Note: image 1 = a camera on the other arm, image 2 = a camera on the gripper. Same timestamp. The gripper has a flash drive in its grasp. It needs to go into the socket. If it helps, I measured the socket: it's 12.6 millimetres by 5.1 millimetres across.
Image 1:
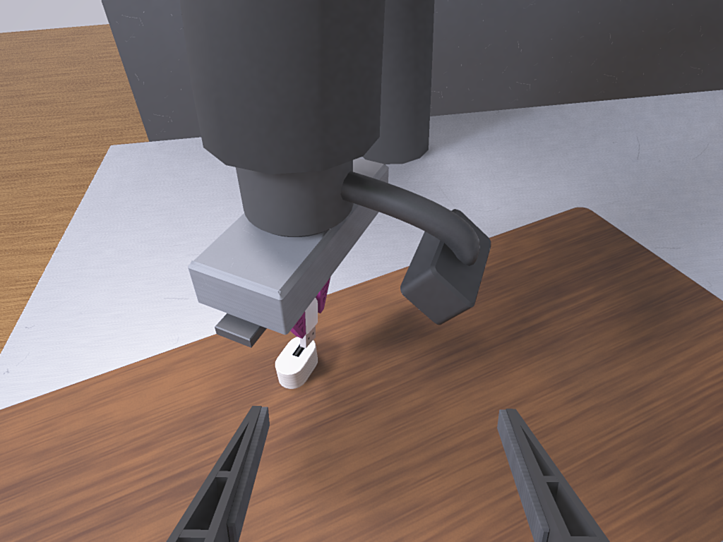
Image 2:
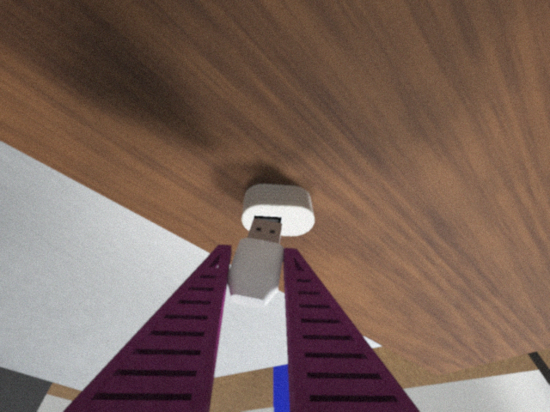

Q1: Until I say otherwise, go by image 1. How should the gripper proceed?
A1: Swing the flash drive's rear end 6° left and 7° to the near side, pivoting on its tip. Shift the flash drive 5.6 mm left and 3.7 mm to the far side. Then push it straight in.
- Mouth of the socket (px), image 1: (300, 349)
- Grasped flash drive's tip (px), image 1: (307, 341)
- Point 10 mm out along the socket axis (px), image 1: (298, 338)
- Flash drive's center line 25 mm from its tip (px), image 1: (307, 310)
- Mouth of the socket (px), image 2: (267, 220)
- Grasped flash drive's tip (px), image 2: (267, 224)
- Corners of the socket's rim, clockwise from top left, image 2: (253, 215), (282, 216), (281, 224), (253, 223)
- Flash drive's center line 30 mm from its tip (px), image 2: (250, 289)
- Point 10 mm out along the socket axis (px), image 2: (267, 236)
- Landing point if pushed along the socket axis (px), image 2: (267, 208)
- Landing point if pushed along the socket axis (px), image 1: (309, 351)
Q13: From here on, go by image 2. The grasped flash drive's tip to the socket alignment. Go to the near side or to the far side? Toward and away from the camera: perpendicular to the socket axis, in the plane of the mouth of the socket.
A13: Far side
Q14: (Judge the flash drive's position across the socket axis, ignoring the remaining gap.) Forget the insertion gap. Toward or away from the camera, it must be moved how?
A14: Away from the camera
